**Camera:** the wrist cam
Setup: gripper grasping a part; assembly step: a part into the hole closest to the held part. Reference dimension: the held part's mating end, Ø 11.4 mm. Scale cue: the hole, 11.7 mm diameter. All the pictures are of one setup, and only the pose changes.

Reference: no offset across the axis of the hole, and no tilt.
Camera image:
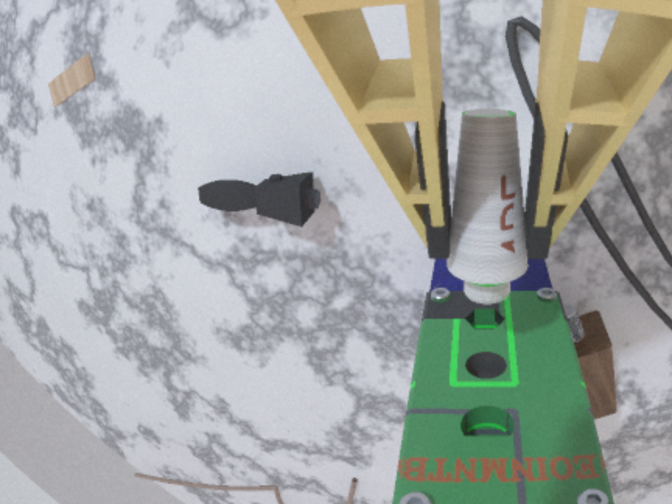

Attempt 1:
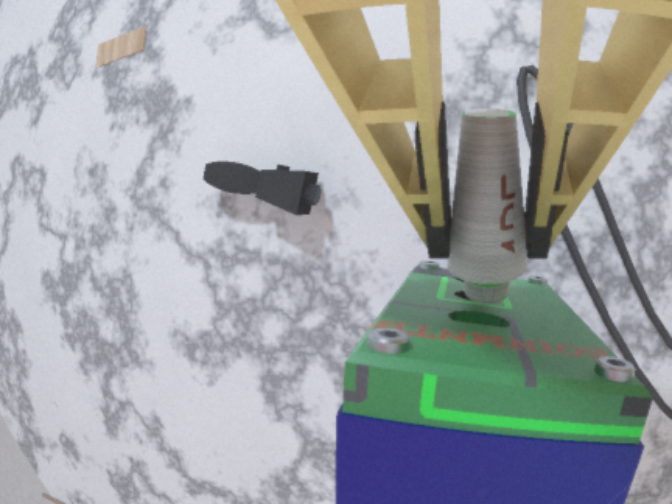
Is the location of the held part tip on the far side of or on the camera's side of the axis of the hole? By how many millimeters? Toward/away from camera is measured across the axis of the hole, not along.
camera's side, 2.9 mm
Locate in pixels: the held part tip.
(487,291)
